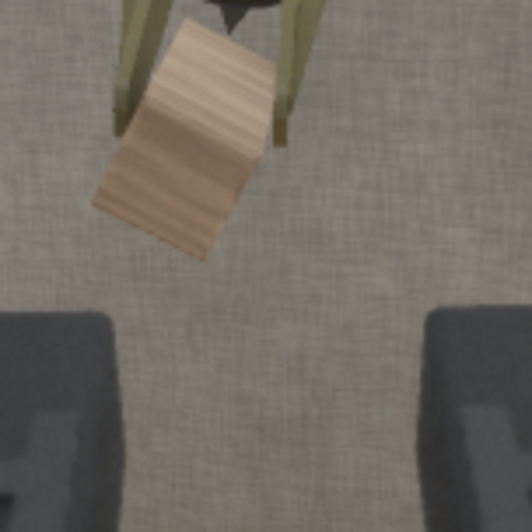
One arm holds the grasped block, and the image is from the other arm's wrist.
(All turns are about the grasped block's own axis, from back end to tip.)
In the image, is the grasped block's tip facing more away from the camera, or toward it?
Toward
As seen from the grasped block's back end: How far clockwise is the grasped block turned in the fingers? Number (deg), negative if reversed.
-25
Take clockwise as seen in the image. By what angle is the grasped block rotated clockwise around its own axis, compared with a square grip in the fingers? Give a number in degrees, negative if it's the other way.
25
